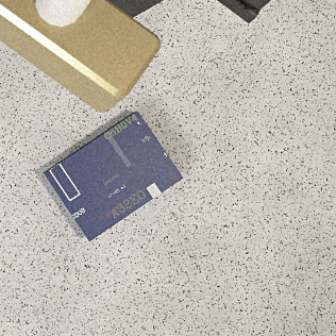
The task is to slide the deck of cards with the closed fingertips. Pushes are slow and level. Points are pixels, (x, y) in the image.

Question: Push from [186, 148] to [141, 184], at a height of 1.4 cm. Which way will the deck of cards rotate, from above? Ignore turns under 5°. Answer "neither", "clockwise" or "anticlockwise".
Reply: clockwise

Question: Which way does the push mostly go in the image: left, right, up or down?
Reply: left
